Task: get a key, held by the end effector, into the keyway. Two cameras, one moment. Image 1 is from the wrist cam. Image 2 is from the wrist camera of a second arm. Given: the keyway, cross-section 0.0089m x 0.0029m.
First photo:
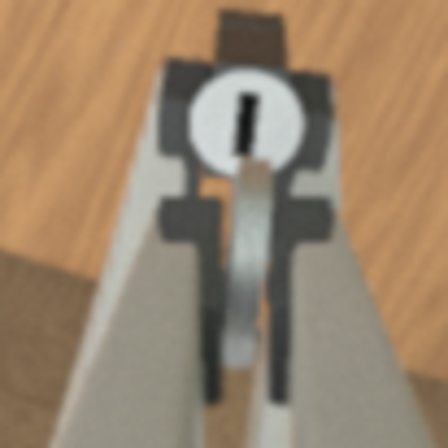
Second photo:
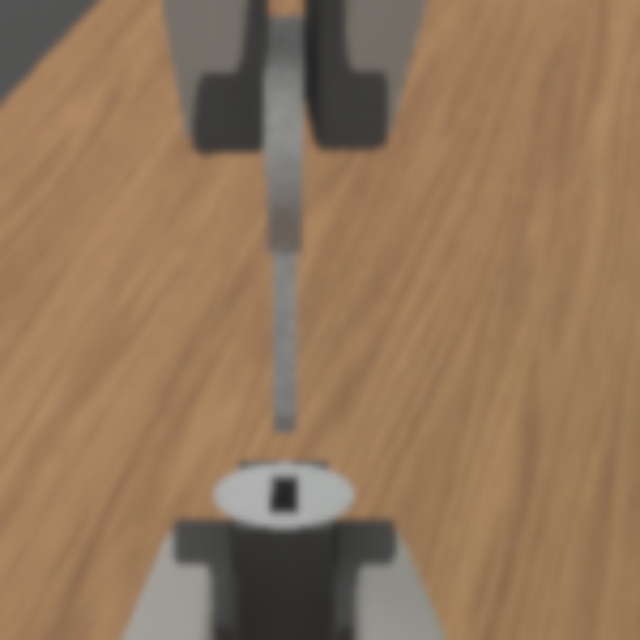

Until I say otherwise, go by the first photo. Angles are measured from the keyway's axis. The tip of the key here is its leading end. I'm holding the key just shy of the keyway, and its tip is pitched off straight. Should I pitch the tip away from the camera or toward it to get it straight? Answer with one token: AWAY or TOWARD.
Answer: TOWARD

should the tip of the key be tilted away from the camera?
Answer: no

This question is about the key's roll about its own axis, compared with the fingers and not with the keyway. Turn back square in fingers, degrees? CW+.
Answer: -6°

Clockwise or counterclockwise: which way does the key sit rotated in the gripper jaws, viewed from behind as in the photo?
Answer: Clockwise

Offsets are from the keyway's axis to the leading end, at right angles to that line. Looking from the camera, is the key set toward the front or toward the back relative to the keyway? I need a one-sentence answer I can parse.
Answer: It is set toward the back.
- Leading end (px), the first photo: x=243, y=181
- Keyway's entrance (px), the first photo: x=246, y=124
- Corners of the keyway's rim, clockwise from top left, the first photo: x=238, y=90, x=261, y=92, x=253, y=158, x=231, y=155
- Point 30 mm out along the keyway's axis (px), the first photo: x=246, y=211
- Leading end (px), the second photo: x=285, y=429
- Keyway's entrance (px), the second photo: x=284, y=494
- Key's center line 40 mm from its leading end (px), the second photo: x=284, y=18
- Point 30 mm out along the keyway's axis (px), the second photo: x=284, y=213
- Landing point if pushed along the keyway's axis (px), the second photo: x=285, y=513
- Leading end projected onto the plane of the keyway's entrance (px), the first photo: x=243, y=156

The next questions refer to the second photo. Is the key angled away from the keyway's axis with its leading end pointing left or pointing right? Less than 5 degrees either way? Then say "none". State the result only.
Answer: none

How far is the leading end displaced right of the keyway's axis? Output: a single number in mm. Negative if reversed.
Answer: 0

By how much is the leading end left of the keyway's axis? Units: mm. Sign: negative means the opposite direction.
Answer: 0
